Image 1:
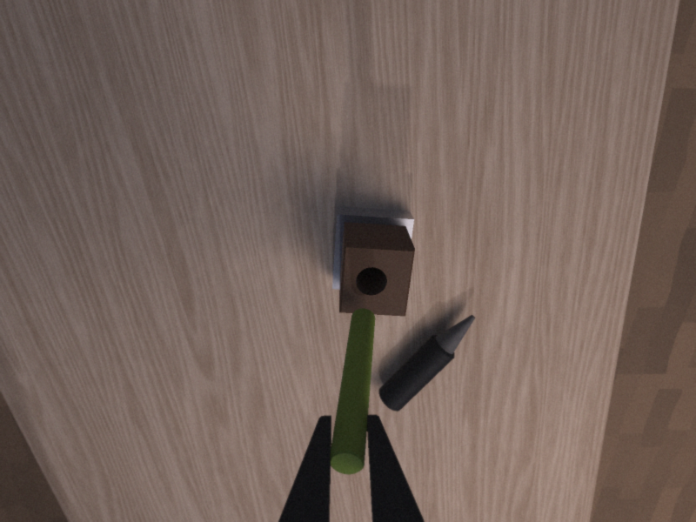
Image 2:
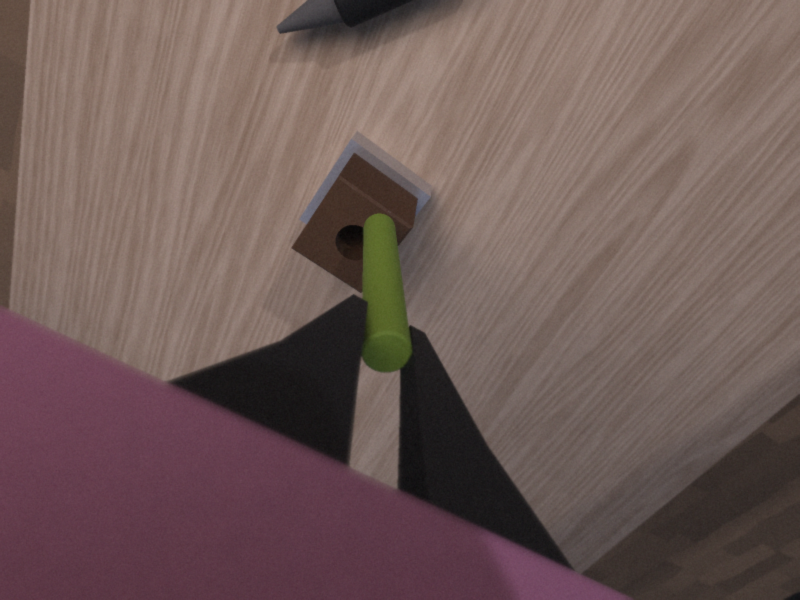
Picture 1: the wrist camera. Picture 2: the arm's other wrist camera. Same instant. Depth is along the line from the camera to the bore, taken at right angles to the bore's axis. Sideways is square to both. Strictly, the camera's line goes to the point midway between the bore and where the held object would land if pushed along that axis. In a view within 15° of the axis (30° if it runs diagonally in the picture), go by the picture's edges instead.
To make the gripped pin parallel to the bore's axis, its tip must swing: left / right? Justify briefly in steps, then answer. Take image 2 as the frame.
Tip at [379, 228]
50 mm back along its center line: [384, 314]
If it were straight, that would be at [350, 319]
The difference has a component of 30.0 px right
At about 4.82 px/mm, that's 30.0 / 4.82 = 6.2 mm
Its tail end leans asin(6.2 / 50) = 7° that way, so its tip points left
Answer: Right
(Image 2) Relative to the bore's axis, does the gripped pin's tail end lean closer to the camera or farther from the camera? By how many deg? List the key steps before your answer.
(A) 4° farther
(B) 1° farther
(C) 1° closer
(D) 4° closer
Tip at [379, 228]
50 mm back along its center line: [384, 314]
If it were straight, that would be at [350, 319]
The difference has a component of 14.5 px closer to the camera
At about 4.04 px/mm, that's 14.5 / 4.04 = 3.6 mm
Its tail end leans asin(3.6 / 50) = 4° that way, so its tip points farther from the camera
Answer: D
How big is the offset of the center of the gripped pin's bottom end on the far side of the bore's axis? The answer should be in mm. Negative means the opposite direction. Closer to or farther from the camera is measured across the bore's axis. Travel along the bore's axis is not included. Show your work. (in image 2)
Image 2: tip at [379, 228], bore at [354, 243]
Image 1: tip at [363, 317], bore at [371, 281]
Let g be the gap along the axis, d the offset away from image 2's camera, and s the offset to the right in image 2
s ≈ 5.5 mm
In image 2 it looks -6.8 mm out along the axis: 0.44 g + 0.9 d - 0.04 s = -6.8
In image 1 it looks 13.4 mm out along the axis: 0.44 g - 0.9 d + 0.05 s = 13.4
Solving: g = 7.4 mm, d = -10.9 mm
Answer: -10.9
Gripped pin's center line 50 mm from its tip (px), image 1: [351, 420]
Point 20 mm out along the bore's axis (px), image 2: [343, 271]
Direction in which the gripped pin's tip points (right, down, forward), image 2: [-0.06, -0.48, 0.88]
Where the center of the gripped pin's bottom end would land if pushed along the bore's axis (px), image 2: [382, 218]
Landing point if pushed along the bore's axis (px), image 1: [362, 307]
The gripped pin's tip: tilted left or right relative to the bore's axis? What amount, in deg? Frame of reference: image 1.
Right, 7°
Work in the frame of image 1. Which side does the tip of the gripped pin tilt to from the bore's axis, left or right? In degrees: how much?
Right, 7°
